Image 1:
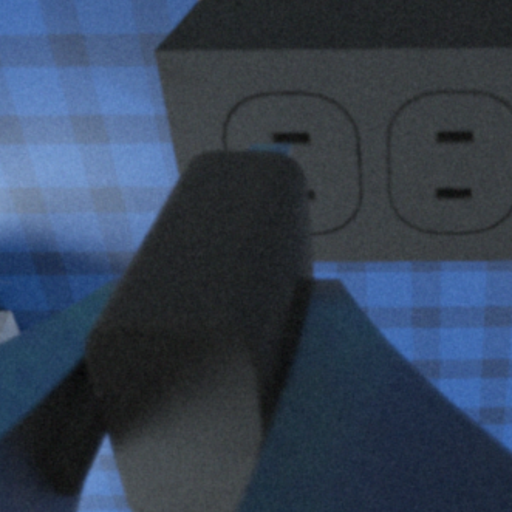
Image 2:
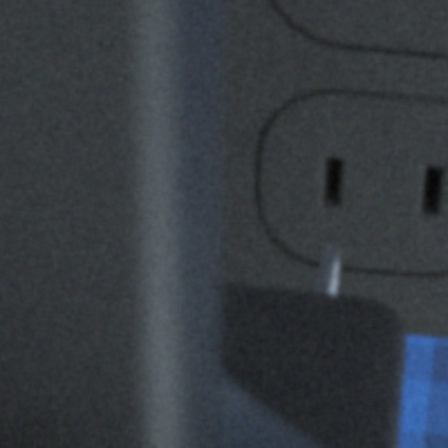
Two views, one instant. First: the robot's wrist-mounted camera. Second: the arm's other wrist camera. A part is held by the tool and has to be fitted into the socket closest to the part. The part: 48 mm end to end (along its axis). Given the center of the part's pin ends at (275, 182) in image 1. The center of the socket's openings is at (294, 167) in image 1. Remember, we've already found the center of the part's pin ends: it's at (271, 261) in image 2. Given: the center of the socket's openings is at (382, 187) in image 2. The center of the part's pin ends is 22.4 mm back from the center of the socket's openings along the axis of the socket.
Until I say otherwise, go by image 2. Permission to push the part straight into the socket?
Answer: No. Shift the part 11 mm right. Then slide it straight in.
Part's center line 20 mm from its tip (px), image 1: (248, 261)
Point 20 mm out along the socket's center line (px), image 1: (276, 229)
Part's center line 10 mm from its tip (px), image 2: (255, 314)
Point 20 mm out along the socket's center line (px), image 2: (371, 269)
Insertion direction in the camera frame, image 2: [0.00, -0.48, 0.88]
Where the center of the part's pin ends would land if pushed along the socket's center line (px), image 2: (298, 170)
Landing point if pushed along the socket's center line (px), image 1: (296, 118)
